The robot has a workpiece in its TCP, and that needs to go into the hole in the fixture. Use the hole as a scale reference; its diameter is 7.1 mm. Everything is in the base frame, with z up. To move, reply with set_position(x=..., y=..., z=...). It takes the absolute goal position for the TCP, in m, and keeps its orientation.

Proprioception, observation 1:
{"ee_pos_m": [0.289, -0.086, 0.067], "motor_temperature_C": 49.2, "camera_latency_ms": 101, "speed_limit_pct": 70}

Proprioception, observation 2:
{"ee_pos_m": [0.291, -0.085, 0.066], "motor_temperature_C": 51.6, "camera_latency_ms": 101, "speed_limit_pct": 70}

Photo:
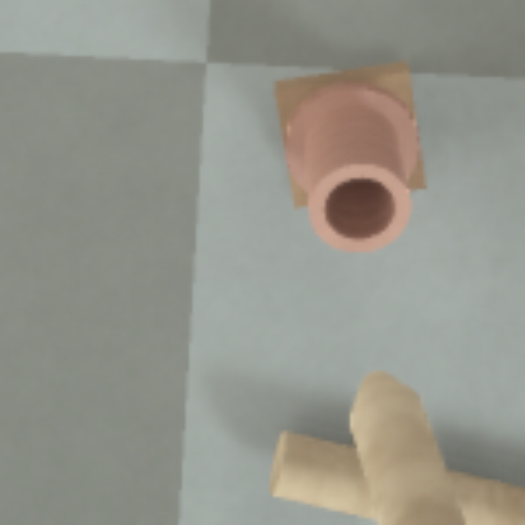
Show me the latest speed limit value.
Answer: 70%

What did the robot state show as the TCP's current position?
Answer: [0.291, -0.085, 0.066]

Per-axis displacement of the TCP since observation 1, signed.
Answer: [0.002, 0.001, -0.001]
